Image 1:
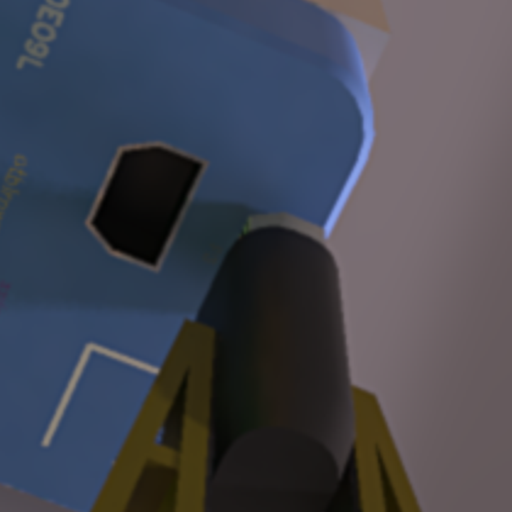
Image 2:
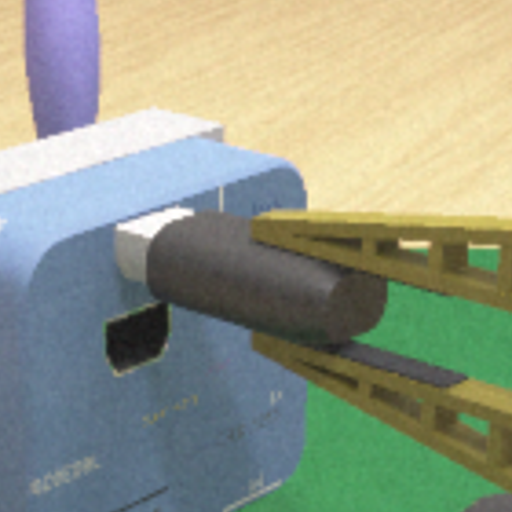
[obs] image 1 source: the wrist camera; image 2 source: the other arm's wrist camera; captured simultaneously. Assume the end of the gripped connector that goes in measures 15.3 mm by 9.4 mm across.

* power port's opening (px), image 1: (143, 201)
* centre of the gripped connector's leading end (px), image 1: (266, 263)
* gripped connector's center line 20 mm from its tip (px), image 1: (266, 348)
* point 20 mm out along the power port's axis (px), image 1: (126, 278)
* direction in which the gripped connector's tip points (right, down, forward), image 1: [0.00, -0.29, 0.96]
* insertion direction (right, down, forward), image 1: [0.00, -0.29, 0.96]
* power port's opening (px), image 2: (138, 338)
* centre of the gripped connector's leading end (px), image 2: (145, 243)
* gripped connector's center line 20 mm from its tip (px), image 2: (232, 268)
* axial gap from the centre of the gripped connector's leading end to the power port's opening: 1.4 mm
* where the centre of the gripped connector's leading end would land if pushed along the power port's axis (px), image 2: (139, 241)
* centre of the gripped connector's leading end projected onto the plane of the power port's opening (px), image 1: (266, 258)

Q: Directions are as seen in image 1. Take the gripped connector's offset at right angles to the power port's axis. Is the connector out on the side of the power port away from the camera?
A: Yes

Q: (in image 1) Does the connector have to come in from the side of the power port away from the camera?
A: Yes

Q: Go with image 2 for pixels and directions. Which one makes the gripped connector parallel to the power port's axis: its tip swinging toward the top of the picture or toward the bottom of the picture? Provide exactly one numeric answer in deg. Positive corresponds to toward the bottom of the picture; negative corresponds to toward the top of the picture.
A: 0
